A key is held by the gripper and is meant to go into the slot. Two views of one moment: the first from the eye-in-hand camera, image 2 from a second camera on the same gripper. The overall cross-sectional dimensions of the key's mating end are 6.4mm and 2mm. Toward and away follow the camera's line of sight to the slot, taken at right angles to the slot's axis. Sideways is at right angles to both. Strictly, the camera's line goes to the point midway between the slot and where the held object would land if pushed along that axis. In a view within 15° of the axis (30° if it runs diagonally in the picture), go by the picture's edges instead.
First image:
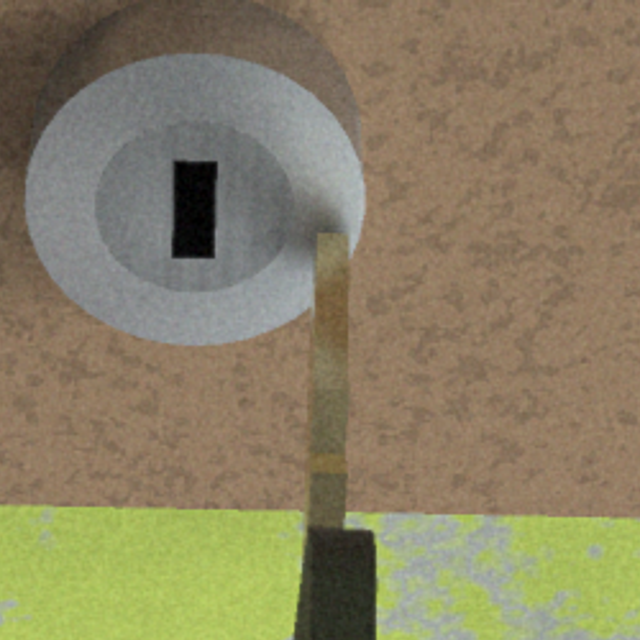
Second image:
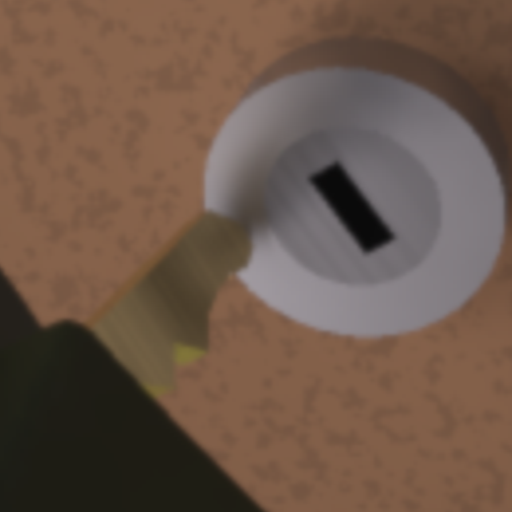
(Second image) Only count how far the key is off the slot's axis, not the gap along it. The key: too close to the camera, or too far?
Too far

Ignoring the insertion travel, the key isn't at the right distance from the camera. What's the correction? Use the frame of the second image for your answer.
Bring it closer to the camera.

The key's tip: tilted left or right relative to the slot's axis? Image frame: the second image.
Right

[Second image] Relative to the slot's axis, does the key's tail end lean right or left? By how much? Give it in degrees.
5.2° left

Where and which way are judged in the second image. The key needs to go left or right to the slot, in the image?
Right

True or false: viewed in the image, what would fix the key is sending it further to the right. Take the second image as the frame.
True

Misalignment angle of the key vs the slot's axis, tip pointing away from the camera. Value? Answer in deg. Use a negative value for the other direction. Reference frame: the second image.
5.7

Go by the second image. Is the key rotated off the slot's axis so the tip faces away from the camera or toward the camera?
Away
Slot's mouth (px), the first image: (194, 210)
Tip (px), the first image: (331, 244)
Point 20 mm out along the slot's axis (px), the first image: (186, 428)
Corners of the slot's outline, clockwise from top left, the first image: (172, 159), (217, 160), (214, 258), (172, 257)
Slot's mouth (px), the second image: (352, 208)
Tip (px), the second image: (235, 240)
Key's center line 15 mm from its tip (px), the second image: (166, 319)
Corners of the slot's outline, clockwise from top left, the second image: (306, 177), (338, 159), (397, 238), (365, 255)
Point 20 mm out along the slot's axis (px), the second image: (296, 358)
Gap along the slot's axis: 0 mm
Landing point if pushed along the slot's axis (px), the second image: (236, 238)
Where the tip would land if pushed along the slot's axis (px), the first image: (331, 241)

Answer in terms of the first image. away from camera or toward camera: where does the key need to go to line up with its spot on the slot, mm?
toward camera, 3 mm

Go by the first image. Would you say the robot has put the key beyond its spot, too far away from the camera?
Yes

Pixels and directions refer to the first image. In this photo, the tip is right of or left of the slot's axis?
Right

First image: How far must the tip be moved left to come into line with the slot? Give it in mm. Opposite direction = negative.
9
